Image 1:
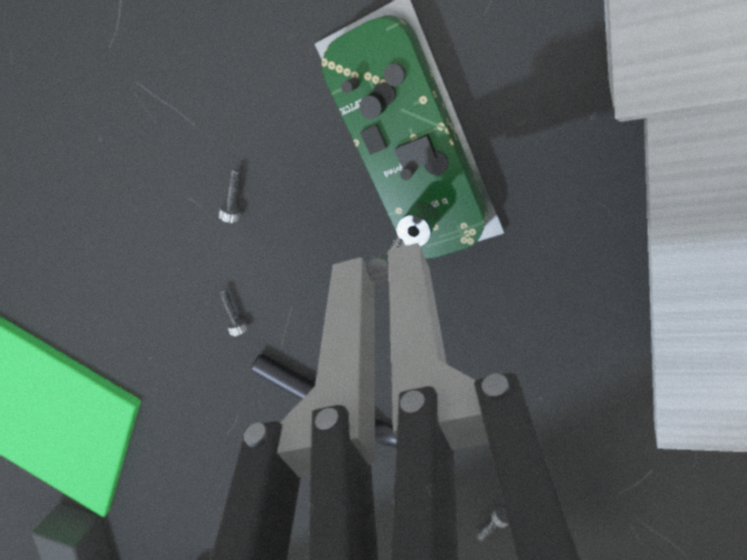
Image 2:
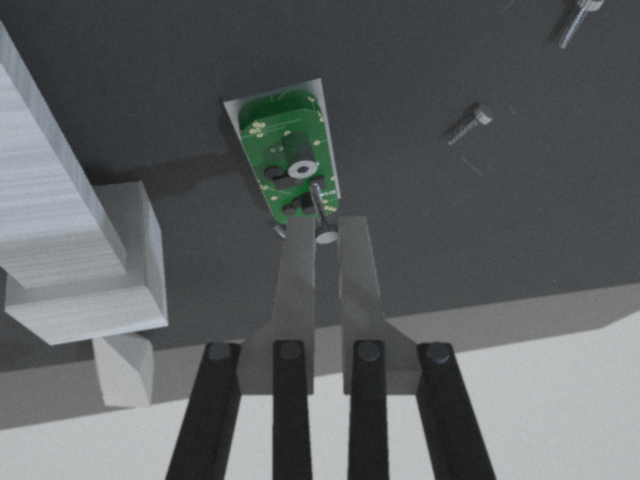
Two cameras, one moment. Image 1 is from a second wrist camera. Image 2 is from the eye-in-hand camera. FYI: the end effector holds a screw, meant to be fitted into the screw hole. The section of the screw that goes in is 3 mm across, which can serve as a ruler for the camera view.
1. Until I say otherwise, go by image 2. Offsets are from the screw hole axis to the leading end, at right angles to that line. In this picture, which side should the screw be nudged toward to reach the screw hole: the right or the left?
It should be nudged toward the left.
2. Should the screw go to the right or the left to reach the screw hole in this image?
The left
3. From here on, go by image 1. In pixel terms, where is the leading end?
(399, 242)
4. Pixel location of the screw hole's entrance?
(413, 231)
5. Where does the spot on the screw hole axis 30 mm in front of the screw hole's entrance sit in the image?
(382, 281)
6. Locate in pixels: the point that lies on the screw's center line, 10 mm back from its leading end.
(388, 257)
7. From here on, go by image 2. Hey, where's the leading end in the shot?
(314, 186)
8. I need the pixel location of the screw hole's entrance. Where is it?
(302, 169)
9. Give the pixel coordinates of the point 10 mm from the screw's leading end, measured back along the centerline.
(321, 214)
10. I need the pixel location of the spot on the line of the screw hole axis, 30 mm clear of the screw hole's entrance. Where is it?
(323, 255)
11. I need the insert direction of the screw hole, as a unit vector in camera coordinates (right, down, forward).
[-0.21, -0.87, 0.44]
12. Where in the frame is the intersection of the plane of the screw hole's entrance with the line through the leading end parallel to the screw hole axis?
(309, 168)
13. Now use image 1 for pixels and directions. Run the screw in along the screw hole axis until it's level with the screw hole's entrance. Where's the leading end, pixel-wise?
(406, 232)
